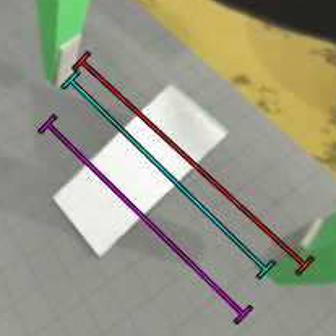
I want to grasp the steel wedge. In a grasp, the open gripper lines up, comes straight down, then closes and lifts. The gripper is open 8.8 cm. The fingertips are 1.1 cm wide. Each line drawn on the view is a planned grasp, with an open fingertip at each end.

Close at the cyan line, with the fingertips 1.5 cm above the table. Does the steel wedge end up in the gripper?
Yes
